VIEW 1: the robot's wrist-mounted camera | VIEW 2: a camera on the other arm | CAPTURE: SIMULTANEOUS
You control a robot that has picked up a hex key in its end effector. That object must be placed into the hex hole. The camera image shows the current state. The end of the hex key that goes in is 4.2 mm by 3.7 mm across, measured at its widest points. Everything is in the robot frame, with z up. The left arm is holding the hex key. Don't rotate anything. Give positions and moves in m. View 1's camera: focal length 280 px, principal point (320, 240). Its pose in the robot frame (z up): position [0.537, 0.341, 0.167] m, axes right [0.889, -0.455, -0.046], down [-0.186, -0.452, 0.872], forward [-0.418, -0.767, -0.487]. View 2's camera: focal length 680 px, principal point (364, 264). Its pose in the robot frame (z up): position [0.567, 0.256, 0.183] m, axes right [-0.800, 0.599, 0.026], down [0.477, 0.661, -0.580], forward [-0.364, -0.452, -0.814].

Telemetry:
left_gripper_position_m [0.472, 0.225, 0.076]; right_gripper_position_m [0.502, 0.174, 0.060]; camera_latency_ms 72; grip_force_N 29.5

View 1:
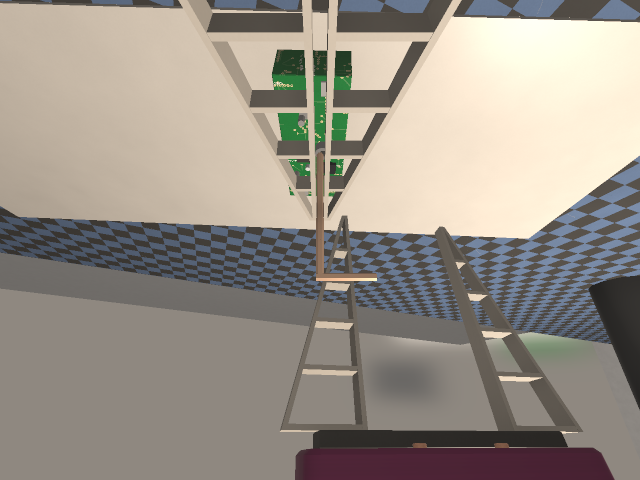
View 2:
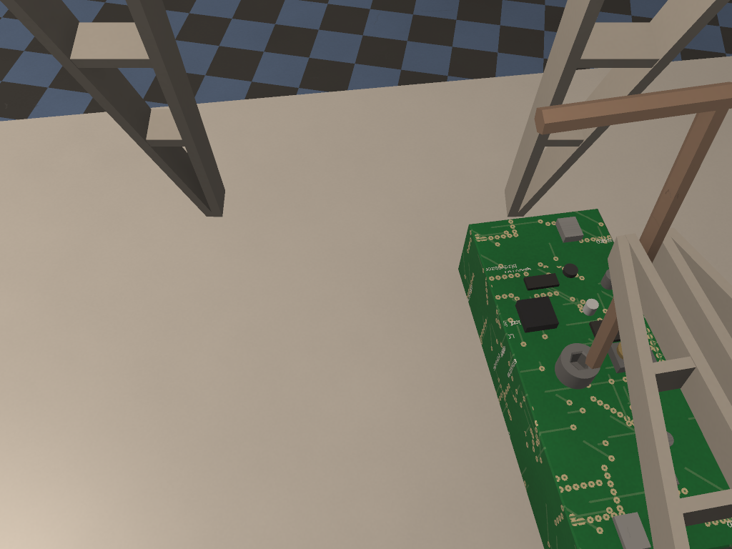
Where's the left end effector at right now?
[0.472, 0.225, 0.076]
